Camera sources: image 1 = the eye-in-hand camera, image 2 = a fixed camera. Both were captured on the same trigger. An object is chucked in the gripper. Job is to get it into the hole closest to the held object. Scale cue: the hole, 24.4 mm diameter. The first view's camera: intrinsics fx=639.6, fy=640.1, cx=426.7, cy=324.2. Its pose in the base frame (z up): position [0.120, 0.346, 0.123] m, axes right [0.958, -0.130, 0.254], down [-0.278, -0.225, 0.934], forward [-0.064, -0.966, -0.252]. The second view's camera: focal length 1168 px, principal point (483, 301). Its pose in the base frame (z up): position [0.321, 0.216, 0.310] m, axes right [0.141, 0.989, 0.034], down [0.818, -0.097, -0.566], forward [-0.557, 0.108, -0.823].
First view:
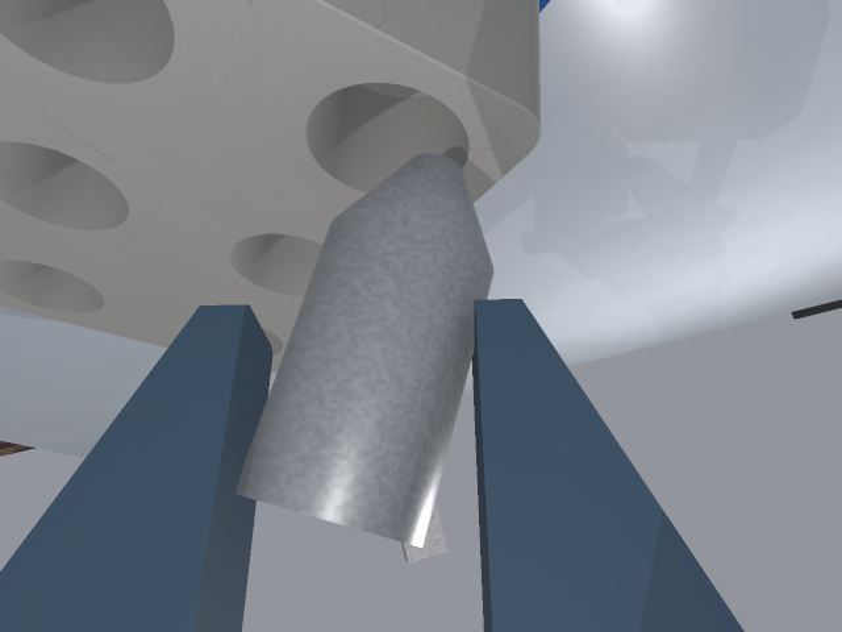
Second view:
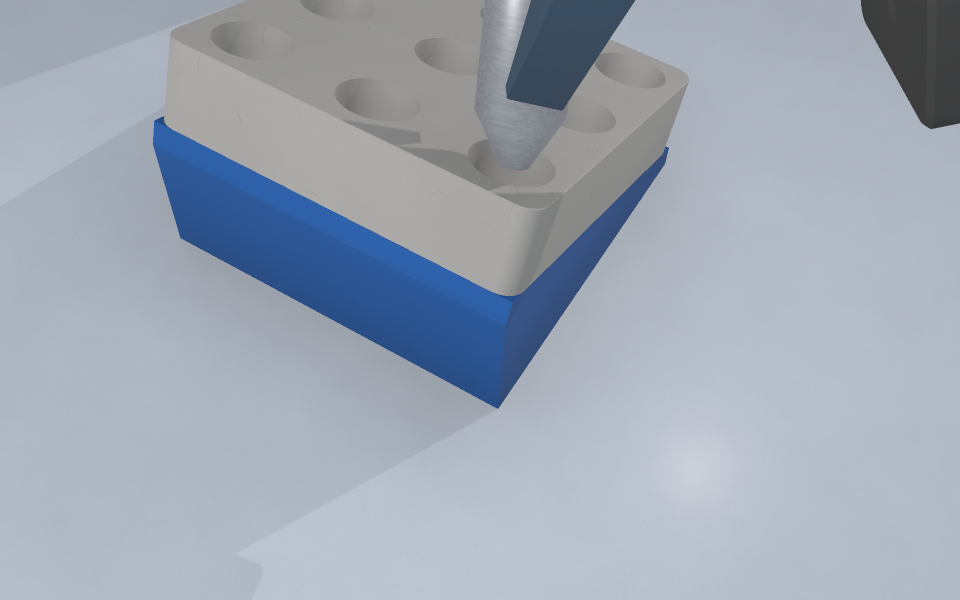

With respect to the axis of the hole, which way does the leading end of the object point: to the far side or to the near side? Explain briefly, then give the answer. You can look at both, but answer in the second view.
If it were straight, the object would be seen about 61° from end-on
It's seen about 72° from end-on
Its back end leans 72 - 61 = 11° to the far side, so its leading end points to the near side
Final answer: Near side
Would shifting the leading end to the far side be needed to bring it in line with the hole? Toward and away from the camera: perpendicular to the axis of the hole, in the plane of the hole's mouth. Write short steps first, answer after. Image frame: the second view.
The second view: leading end at (514, 165), hole at (511, 162)
The first view: leading end at (437, 170), hole at (387, 146)
Let g be the gap along the axis, d the offset away from the second view's camera, and s the offset to the right in the second view
s ≈ 0.9 mm
In the second view it looks -0.5 mm out along the axis: 0.88 g + 0.48 d = -0.5
In the first view it looks 7.6 mm across the axis (right is positive): -1.0 d + 0.05 s = 7.6
Solving: g = 3.6 mm, d = -7.6 mm
Final answer: Yes
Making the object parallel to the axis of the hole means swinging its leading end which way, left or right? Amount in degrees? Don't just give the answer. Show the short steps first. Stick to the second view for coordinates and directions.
Leading end at (514, 165)
10 mm back along its center line: (518, 128)
If it were straight, that would be at (523, 132)
The difference has a component of 5.8 px left
At about 3.88 px/mm, that's 5.8 / 3.88 = 1.5 mm
Its back end leans asin(1.5 / 10) = 9° that way, so its leading end points right
Final answer: 9° left
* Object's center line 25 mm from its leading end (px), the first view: (389, 325)
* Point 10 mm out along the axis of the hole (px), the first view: (381, 200)
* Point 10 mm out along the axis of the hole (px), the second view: (520, 130)
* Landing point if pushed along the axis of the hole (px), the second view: (511, 176)
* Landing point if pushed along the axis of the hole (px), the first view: (438, 151)
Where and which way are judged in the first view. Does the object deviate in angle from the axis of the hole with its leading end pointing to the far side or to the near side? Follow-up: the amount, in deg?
8° to the near side
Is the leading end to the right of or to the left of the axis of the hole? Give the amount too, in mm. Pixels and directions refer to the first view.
7.6 mm right
